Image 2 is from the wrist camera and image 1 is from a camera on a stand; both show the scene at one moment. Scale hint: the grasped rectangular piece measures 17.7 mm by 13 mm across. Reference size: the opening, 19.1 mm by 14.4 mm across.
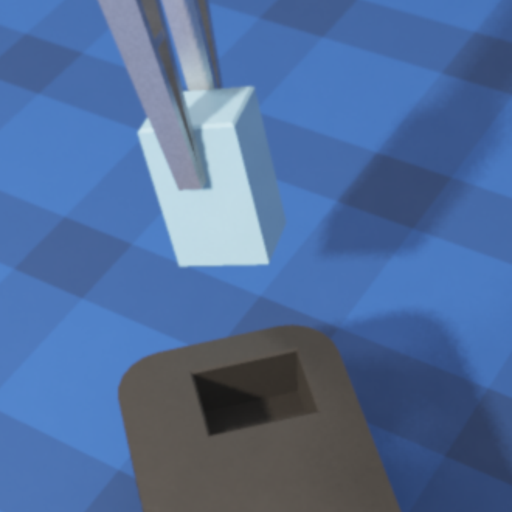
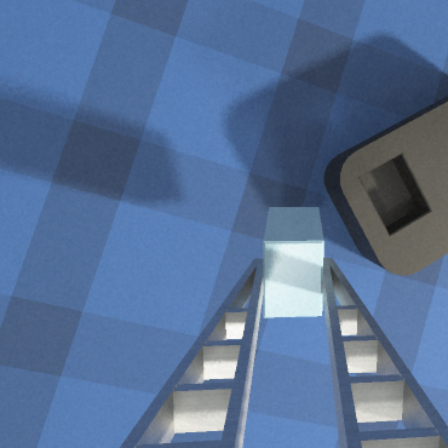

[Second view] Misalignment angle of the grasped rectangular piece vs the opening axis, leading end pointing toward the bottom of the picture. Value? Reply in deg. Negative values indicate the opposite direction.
-12

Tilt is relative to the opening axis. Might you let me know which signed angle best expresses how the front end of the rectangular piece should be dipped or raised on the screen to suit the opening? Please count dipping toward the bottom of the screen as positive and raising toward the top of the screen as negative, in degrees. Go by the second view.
+12°

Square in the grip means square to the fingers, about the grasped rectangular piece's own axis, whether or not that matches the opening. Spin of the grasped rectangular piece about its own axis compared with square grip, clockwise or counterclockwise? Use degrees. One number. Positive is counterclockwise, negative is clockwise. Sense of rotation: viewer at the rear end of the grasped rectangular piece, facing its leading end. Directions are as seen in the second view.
0

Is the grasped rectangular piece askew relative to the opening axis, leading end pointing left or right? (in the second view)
Right

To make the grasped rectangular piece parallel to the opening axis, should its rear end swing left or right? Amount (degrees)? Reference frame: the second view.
Right, 7°

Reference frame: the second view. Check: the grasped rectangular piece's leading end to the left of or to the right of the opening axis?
Left

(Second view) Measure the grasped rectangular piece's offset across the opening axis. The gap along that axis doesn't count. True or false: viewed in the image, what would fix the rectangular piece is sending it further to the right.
True

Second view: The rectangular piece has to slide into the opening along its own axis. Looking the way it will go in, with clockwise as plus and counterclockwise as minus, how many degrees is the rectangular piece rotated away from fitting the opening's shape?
+28°

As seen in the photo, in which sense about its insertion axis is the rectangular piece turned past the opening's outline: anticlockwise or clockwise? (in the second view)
clockwise

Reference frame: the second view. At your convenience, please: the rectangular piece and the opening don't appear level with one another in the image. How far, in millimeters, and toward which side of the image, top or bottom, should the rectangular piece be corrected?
Toward the top, 11.7 mm

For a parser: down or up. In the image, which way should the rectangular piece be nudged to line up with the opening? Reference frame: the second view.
up
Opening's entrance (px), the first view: (254, 390)
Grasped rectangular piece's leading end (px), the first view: (233, 246)
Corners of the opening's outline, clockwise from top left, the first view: (192, 372), (296, 349), (318, 409), (210, 434)
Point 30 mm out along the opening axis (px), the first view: (244, 268)
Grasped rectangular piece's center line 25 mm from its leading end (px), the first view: (201, 129)
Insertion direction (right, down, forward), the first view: [0.08, 0.61, 0.79]
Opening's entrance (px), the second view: (395, 194)
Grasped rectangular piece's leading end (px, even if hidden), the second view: (293, 238)
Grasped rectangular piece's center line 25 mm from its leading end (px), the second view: (293, 272)
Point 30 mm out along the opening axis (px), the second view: (433, 197)
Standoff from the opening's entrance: 3.9 mm
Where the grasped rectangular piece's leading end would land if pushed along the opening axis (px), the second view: (292, 236)
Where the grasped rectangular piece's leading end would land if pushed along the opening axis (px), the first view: (235, 261)

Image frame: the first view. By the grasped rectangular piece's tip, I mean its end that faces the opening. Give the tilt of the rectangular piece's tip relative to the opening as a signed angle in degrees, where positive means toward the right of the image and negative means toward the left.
+9°

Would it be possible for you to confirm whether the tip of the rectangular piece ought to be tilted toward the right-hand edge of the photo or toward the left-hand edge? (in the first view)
It ought to be tilted toward the left-hand edge.
